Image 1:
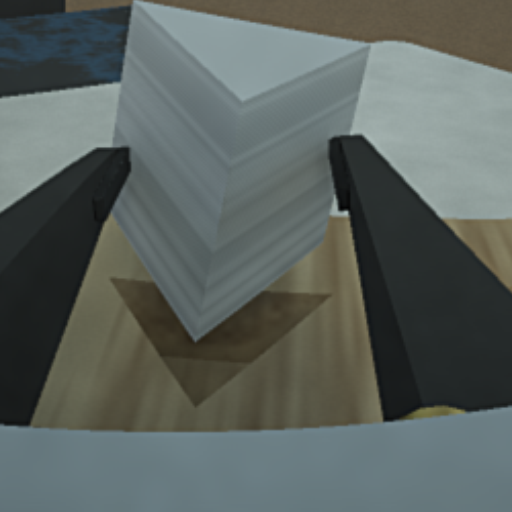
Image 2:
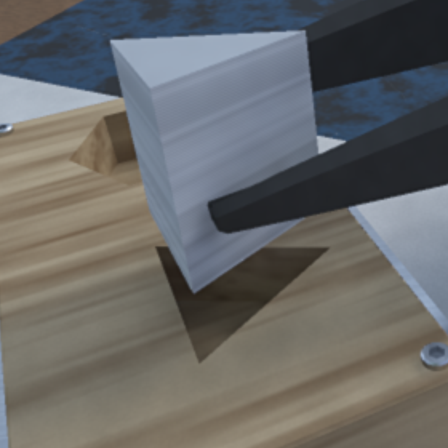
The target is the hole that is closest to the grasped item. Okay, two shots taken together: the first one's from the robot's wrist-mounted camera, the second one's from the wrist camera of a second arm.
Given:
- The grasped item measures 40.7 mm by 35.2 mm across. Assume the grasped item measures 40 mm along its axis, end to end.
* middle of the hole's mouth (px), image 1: (212, 322)
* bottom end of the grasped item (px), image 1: (208, 258)
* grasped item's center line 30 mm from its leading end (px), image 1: (238, 101)
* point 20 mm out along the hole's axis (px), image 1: (215, 225)
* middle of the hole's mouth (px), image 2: (229, 281)
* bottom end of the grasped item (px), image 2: (223, 232)
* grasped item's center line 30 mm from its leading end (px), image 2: (199, 98)
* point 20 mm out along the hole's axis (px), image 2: (213, 209)
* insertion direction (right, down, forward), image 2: [0.05, 0.81, 0.58]
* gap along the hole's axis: 14.0 mm
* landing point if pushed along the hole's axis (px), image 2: (235, 282)
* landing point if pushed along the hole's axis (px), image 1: (206, 325)

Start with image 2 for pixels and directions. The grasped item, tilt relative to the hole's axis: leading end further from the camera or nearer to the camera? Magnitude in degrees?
nearer, 9°

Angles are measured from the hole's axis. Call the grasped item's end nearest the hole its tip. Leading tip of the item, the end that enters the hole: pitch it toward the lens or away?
Away

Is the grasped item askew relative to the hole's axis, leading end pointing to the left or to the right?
left

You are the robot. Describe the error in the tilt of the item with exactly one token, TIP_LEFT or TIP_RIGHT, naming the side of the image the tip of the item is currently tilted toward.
TIP_LEFT

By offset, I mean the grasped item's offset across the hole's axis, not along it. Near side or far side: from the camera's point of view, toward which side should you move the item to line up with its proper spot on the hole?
Far side

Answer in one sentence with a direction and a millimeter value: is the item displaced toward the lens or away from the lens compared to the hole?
It is displaced 0.8 mm toward the lens.

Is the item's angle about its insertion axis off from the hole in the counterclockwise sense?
Yes.

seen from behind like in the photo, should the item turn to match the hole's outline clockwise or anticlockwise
clockwise
